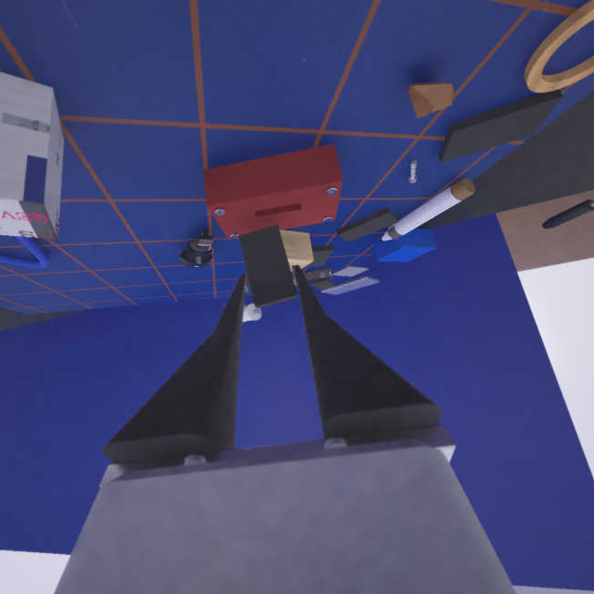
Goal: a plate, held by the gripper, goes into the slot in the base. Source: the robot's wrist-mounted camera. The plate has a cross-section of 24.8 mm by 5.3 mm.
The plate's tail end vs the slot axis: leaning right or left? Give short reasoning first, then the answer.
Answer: Leading end at (258, 231)
30 mm back along its center line: (270, 276)
If it were straight, that would be at (264, 278)
The difference has a component of 5.7 px right
At about 1.71 px/mm, that's 5.7 / 1.71 = 3.3 mm
Its tail end leans asin(3.3 / 30) = 6° that way, so its leading end points left
Answer: right

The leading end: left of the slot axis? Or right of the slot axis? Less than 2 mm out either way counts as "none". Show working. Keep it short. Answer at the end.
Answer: Leading end at (258, 231), slot at (277, 210)
Gap along the axis ≈ 5.1 mm
Pushed straight in, it lands at (257, 224)
Its miss has a component of 21.7 px left
Scale that way ≈ 1.68 px/mm
Offset = 21.7 / 1.68 = 12.9 mm
Answer: left

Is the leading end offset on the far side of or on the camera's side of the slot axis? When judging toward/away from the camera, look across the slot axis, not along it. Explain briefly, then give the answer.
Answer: Leading end at (258, 231), slot at (277, 210)
Gap along the axis ≈ 5.1 mm
Pushed straight in, it lands at (257, 224)
Its miss has a component of 10.8 px away from the camera
Scale that way ≈ 0.85 px/mm
Offset = 10.8 / 0.85 = 12.7 mm
Answer: far side

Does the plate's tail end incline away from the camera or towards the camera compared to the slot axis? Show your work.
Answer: Leading end at (258, 231)
30 mm back along its center line: (270, 276)
If it were straight, that would be at (264, 278)
The difference has a component of 0.7 px towards the camera
At about 0.51 px/mm, that's 0.7 / 0.51 = 1.4 mm
Its tail end leans asin(1.4 / 30) = 3° that way, so its leading end points away from the camera
Answer: towards

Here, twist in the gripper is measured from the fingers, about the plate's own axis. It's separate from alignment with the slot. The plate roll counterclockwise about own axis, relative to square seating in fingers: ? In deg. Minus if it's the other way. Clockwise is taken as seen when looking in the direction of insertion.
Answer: 0
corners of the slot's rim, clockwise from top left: (253, 211), (300, 203), (300, 209), (256, 217)
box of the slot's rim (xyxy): [253, 203, 300, 217]
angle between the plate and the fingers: 41°
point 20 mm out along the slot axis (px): (282, 242)
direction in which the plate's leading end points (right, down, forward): [-0.25, -0.93, 0.28]
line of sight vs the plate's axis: 60°
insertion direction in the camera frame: [-0.14, -0.96, 0.24]
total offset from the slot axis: 18.1 mm
